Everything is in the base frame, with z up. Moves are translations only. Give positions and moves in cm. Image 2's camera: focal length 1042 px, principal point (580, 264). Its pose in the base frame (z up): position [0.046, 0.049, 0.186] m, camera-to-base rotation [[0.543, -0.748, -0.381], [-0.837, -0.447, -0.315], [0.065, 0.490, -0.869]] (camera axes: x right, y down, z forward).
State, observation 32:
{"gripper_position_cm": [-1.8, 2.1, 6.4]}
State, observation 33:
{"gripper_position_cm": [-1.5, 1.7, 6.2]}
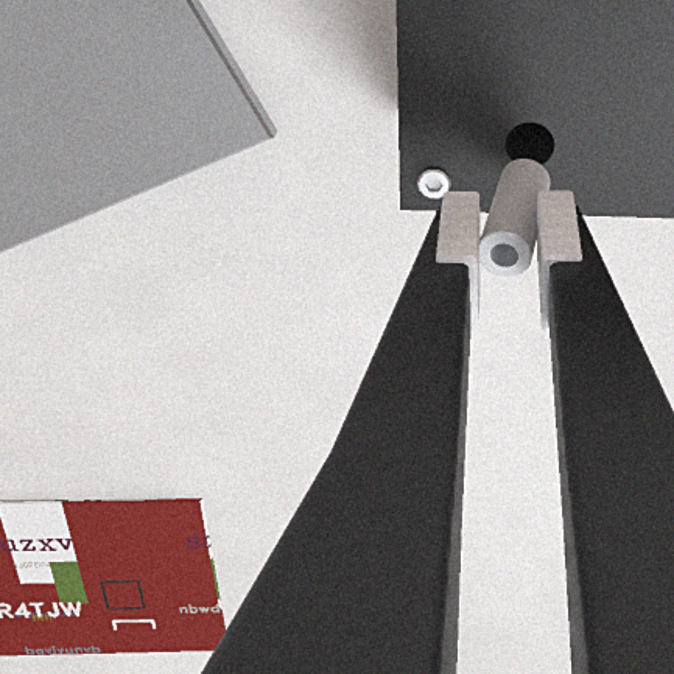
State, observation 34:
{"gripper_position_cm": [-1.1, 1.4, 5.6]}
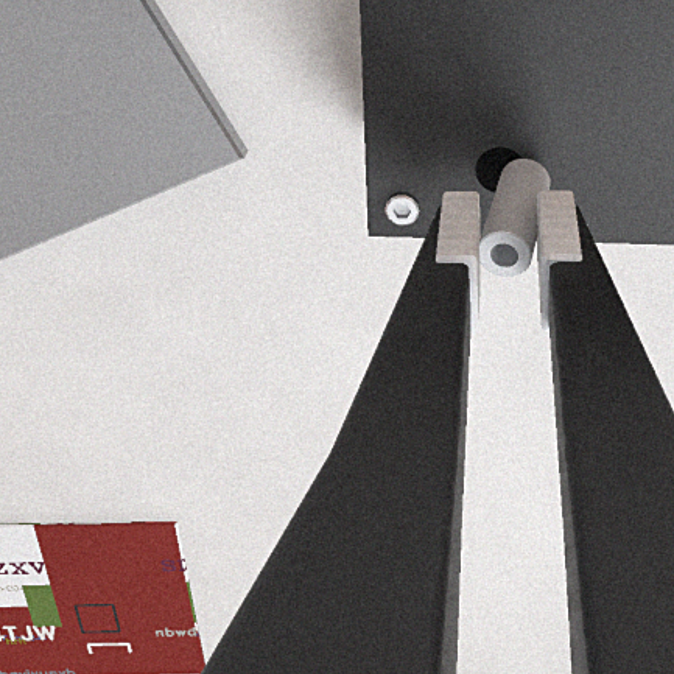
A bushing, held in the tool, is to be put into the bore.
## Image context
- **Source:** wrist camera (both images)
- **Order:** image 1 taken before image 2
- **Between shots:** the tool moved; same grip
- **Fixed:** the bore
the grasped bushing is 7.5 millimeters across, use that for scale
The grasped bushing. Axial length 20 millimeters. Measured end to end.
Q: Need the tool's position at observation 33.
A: [-1.5, 1.7, 6.2]
